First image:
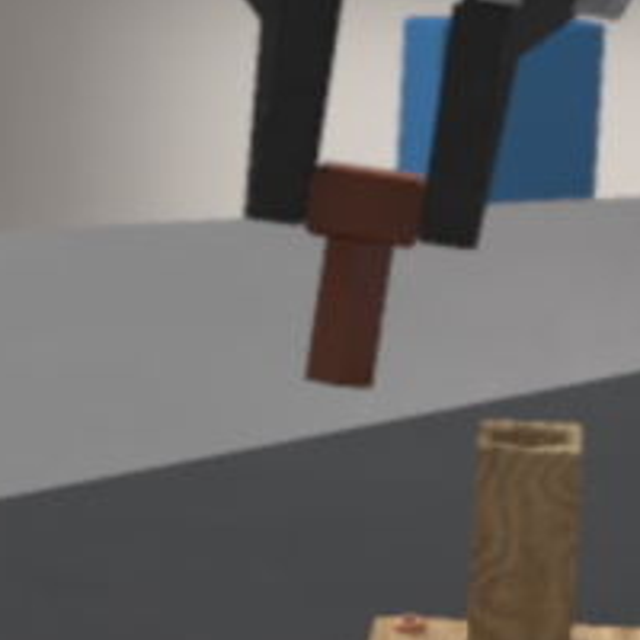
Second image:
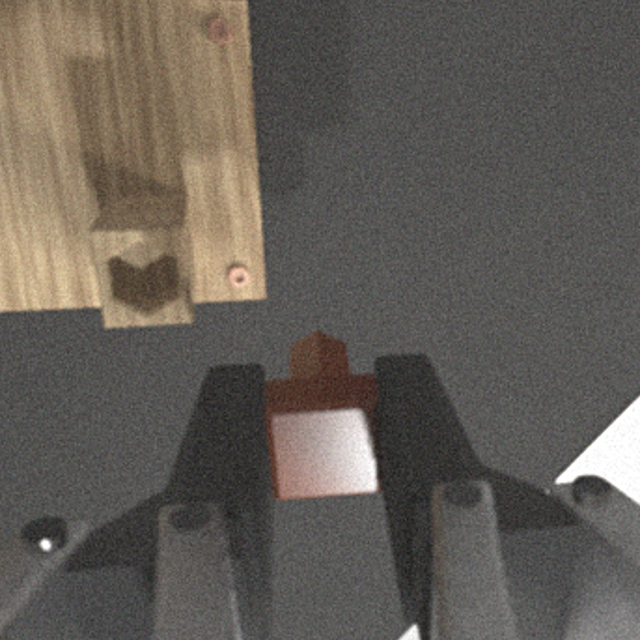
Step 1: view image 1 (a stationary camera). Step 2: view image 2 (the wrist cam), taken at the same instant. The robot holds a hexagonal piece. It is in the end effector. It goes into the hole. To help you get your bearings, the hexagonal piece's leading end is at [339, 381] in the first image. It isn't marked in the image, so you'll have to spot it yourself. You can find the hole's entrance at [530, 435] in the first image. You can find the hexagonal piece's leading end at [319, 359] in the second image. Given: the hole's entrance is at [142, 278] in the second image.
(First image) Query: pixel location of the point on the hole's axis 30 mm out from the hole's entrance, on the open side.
[542, 235]
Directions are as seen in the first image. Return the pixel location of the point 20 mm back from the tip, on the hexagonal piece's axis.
[358, 252]
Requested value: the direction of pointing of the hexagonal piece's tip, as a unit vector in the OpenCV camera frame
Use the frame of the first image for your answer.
[-0.15, 0.99, -0.02]
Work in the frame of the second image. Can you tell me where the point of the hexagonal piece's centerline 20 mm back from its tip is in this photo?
[322, 412]
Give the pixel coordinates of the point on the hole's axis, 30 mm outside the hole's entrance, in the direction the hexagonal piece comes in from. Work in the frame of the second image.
[126, 334]
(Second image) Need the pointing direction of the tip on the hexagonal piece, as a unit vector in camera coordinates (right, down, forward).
[-0.14, -0.50, 0.85]
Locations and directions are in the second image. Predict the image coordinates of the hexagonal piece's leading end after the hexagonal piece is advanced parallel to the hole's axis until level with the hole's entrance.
[317, 353]
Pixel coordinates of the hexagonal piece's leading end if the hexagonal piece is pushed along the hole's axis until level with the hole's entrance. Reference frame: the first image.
[338, 400]
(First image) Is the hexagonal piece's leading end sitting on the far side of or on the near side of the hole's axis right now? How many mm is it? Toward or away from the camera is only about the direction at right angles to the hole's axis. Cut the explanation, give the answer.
Far side, 17 mm
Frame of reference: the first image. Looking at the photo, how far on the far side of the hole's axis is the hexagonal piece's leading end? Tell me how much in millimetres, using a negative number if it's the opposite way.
17
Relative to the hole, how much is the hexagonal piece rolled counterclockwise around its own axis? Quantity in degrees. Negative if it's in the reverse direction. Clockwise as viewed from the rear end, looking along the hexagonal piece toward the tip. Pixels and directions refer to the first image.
2
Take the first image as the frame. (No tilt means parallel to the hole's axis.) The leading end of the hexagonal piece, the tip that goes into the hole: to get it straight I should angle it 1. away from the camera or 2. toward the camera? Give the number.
1
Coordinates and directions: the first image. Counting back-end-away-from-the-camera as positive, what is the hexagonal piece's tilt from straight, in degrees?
5 degrees
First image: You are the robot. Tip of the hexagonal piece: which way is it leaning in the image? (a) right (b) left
b
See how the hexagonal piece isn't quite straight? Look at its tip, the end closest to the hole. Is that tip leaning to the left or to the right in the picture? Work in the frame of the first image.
Left
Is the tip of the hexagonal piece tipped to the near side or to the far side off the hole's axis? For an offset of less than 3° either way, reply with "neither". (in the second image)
Near side
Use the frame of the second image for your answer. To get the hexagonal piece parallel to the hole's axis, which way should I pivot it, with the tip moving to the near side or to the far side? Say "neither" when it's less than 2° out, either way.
Far side
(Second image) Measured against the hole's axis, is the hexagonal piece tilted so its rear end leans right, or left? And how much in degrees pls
Left, 5°
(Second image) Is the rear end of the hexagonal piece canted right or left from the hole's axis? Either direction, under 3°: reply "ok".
Left
